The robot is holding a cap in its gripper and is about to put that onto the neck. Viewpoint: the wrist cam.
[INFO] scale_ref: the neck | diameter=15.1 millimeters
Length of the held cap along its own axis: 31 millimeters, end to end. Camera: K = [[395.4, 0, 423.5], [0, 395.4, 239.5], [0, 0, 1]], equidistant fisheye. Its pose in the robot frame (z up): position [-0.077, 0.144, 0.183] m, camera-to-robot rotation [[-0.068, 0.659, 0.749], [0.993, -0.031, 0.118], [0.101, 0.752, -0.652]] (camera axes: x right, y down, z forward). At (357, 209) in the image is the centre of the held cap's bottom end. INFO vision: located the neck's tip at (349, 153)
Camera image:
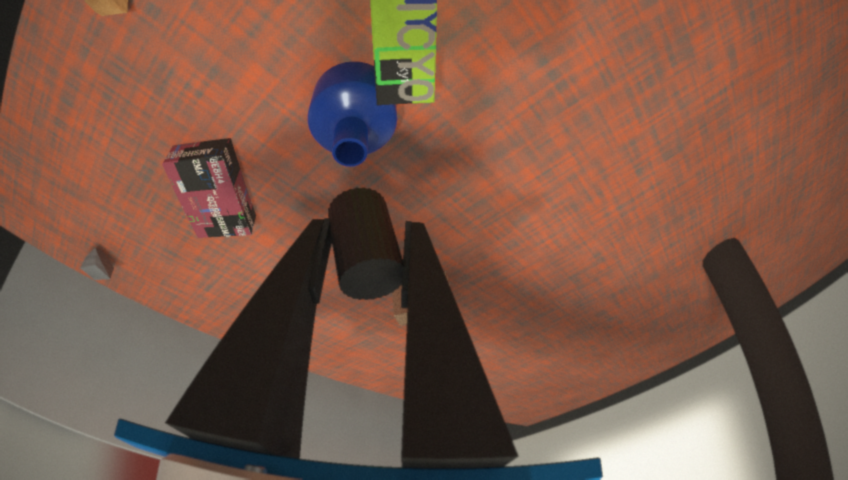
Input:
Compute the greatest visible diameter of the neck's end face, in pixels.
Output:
36
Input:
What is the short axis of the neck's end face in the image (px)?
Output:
29
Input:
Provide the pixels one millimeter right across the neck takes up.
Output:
2.4
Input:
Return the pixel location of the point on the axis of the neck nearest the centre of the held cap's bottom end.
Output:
(346, 208)
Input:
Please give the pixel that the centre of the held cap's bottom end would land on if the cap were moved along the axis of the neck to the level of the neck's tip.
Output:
(358, 154)
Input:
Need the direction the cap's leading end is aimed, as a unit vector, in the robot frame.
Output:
[0.00, -0.16, -0.99]
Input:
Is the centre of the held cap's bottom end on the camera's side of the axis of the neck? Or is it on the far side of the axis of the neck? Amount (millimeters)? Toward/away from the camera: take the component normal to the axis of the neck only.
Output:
0.4 mm to the far side
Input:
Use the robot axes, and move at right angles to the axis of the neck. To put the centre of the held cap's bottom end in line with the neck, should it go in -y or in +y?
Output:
-y
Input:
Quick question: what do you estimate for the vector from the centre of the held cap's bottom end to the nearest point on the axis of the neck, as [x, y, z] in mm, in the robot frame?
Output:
[-0.7, -3.9, 0.0]
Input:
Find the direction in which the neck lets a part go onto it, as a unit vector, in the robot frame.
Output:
[0.00, 0.00, -1.00]
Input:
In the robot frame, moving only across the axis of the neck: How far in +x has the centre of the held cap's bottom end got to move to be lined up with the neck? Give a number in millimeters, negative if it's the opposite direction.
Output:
-0.7
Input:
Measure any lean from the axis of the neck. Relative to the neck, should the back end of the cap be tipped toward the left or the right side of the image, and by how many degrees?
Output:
Toward the left side, 9 degrees
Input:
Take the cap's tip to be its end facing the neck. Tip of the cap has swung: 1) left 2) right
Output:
1
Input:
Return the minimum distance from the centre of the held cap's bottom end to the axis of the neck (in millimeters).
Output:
3.9
